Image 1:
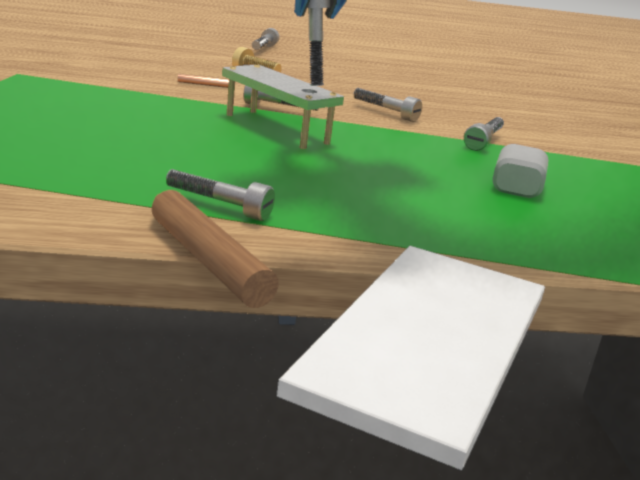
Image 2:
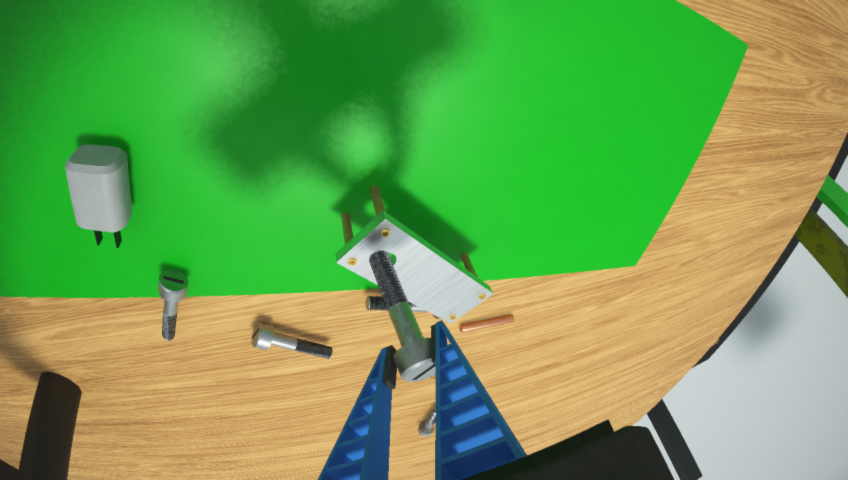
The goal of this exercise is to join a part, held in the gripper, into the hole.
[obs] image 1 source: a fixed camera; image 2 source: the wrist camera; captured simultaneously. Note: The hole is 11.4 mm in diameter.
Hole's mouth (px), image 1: (309, 91)
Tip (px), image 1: (316, 85)
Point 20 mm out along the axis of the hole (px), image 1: (312, 62)
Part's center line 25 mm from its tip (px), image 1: (316, 47)
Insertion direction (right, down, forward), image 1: [-0.11, 0.90, 0.42]
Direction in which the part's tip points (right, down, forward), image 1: [0.02, 0.94, 0.33]
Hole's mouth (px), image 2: (385, 260)
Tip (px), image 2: (378, 256)
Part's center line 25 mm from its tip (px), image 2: (395, 300)
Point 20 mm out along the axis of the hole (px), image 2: (392, 291)
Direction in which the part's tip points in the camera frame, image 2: [-0.36, -0.71, 0.61]
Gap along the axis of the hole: 7.1 mm
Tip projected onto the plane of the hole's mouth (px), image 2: (376, 246)
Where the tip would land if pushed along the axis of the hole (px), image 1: (315, 95)

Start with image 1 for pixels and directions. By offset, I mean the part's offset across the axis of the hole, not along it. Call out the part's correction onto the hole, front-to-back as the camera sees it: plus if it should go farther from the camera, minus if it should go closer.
+10.4 mm

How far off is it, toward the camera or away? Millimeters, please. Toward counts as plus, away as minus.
+10.4 mm

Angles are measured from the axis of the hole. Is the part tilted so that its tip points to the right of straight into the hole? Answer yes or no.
yes

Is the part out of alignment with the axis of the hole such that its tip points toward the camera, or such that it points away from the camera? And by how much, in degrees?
Toward, 6°

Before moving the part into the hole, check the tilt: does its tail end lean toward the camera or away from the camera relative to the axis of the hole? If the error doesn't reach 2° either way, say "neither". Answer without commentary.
Away

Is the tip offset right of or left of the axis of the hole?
Right

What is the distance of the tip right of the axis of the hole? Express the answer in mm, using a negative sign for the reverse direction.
+4.5
